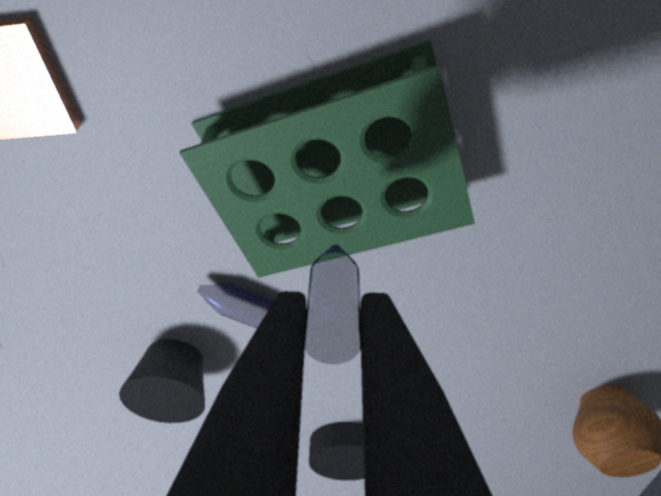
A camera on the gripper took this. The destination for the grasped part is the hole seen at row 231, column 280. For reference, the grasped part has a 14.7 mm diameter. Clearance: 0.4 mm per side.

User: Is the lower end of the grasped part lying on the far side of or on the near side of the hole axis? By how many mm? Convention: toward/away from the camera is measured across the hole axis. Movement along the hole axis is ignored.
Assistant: near side, 18 mm

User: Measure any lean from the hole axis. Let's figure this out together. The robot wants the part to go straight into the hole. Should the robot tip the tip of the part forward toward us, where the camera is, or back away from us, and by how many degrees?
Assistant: Forward toward us, 10 degrees.

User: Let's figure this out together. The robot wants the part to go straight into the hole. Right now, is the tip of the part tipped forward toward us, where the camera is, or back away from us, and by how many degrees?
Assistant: Back away from us, 10 degrees.

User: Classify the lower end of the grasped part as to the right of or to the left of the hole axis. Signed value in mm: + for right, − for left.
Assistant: 19

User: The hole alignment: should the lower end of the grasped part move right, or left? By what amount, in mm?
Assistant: left, 19 mm

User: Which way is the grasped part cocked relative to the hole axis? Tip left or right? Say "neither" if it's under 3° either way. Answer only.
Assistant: neither

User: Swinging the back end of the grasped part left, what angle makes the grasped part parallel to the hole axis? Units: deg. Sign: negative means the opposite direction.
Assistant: -1

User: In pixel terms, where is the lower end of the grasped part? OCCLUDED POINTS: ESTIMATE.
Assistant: (335, 249)

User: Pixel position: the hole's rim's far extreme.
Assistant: (279, 246)

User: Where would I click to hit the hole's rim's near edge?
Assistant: (280, 215)

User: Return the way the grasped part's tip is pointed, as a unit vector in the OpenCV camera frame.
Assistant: [0.04, -0.55, 0.84]

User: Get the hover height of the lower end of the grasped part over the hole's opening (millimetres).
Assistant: 28 mm

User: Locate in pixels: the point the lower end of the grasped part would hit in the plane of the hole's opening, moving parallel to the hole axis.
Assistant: (336, 196)

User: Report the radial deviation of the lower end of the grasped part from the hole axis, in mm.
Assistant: 27 mm
